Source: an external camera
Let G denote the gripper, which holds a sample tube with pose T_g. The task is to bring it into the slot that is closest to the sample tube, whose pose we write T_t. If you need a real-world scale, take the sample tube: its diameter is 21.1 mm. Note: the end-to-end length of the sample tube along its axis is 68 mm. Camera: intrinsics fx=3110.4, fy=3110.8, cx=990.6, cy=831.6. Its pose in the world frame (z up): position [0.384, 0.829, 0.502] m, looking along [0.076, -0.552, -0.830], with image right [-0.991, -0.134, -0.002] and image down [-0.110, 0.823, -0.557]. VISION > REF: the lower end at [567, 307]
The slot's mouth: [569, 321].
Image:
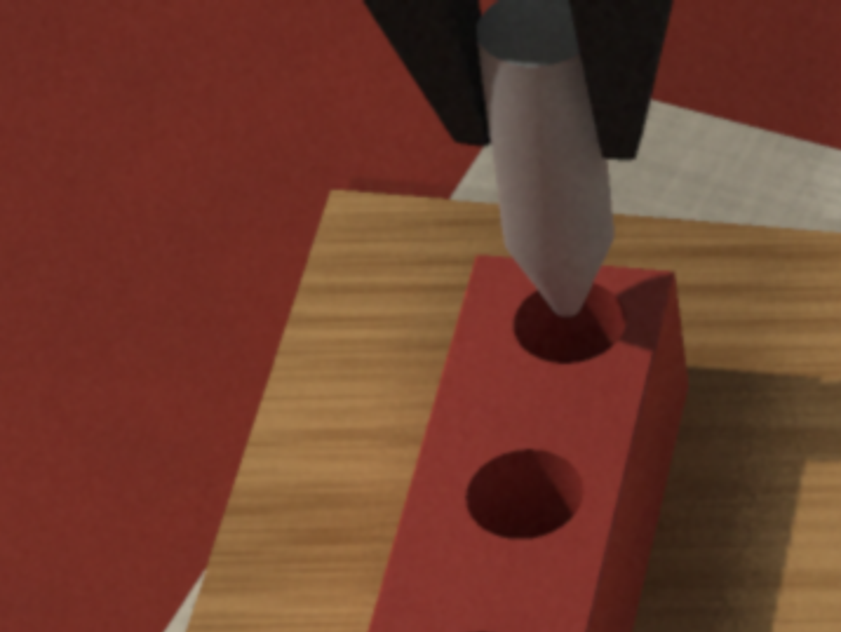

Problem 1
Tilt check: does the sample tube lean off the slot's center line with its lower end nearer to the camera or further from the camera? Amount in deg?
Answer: 3 degrees nearer
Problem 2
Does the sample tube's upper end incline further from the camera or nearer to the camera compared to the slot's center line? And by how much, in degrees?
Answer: 3 degrees further
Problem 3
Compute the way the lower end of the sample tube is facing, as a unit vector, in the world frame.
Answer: [0.02, 0.06, -1.00]
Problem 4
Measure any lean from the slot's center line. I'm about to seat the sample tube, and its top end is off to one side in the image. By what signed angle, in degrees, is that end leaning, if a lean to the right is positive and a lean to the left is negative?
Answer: 2°
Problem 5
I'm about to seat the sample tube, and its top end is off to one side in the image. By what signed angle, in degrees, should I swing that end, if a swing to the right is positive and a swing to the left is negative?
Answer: -2°
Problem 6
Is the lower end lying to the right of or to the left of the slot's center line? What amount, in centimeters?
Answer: 0.00 cm
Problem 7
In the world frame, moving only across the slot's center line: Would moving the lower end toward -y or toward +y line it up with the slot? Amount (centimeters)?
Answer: 0.01 cm -y
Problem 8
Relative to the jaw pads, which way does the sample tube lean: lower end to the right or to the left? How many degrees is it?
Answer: 1 degree left
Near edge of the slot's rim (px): [576, 363]
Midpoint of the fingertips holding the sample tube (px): [549, 140]
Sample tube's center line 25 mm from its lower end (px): [556, 209]
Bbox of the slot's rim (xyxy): [513, 280, 626, 363]
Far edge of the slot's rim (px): [562, 281]
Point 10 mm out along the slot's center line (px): [563, 286]
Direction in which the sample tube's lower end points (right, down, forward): [-0.03, 0.60, 0.80]
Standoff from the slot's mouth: 0.42 cm
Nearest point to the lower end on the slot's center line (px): [567, 306]
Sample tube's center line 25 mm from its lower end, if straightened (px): [552, 214]
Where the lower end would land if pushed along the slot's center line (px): [569, 321]
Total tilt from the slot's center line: 3 degrees
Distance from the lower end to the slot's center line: 0.01 cm
